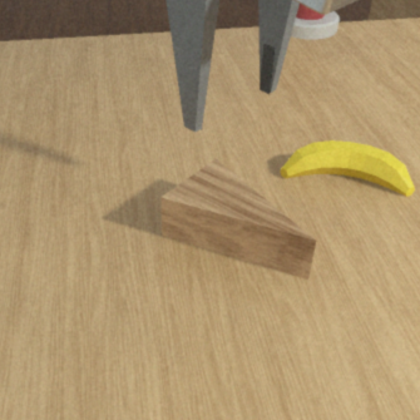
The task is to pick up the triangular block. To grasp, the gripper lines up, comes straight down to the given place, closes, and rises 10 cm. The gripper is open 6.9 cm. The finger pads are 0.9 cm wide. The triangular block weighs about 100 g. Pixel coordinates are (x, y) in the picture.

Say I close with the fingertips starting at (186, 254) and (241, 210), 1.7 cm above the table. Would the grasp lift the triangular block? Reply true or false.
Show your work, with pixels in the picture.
Way in: a finger hits the triangular block at (248, 190).
Answer: false
